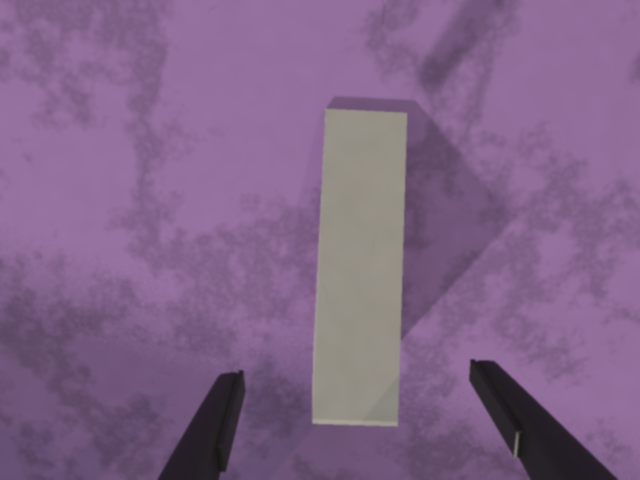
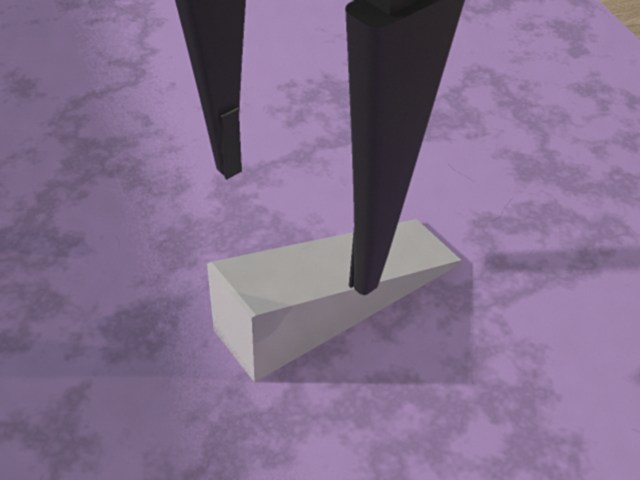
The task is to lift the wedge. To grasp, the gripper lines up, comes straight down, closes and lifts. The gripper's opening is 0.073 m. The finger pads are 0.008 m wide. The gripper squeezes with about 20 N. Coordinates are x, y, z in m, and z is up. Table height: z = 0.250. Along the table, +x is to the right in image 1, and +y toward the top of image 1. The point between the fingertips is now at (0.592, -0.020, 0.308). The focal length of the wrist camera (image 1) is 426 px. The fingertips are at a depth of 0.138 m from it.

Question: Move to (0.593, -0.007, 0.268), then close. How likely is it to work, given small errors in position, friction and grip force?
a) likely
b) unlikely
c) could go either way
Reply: a

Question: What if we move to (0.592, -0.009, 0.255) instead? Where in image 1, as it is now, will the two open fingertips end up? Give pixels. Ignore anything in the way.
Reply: (262, 285) and (428, 277)

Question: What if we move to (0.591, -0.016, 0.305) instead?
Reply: (241, 362) and (463, 352)

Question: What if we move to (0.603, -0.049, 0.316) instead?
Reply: (279, 470) and (503, 459)

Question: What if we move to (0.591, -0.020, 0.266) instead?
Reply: (257, 320) and (430, 311)

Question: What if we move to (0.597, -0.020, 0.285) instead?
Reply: (268, 343) and (461, 333)

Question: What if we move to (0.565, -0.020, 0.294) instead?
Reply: (175, 357) and (380, 347)
